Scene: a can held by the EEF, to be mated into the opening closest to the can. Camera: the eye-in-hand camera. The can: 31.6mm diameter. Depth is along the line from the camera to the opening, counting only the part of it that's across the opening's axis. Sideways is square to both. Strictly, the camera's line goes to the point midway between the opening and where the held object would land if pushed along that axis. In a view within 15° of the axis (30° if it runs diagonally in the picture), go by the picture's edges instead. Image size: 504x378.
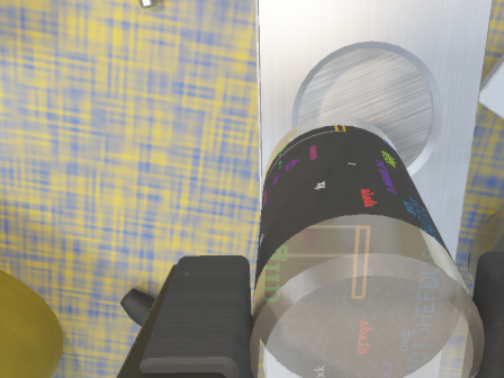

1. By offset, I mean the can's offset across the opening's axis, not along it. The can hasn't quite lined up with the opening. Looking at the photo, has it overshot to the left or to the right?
It has overshot to the left.

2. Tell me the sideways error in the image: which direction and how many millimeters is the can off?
Left, 13.3 mm

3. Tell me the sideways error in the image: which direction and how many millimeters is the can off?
Left, 13.3 mm

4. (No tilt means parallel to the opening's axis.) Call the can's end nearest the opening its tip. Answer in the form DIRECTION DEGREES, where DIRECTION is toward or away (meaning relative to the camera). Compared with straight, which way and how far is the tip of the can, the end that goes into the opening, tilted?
toward 2
